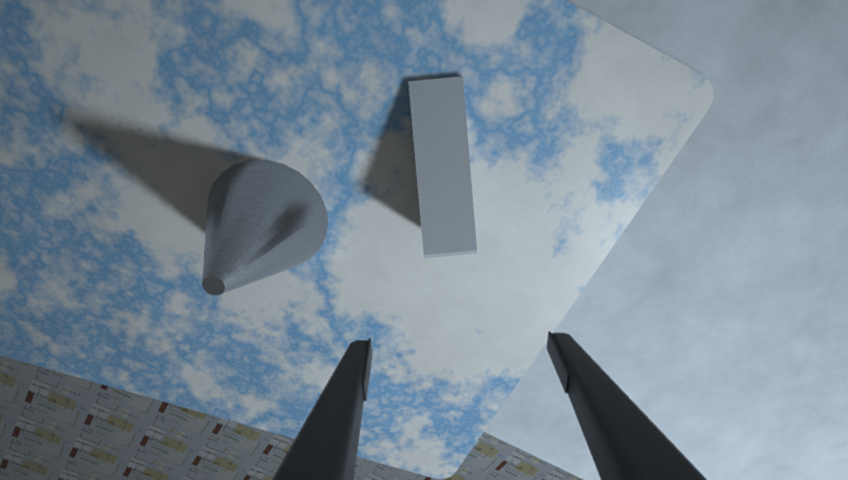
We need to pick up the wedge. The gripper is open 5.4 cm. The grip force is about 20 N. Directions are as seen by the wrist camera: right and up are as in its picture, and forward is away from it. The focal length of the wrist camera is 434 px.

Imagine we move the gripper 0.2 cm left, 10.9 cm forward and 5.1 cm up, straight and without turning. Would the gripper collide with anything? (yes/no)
no

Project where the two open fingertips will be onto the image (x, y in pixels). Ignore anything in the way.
(391, 206) and (488, 203)
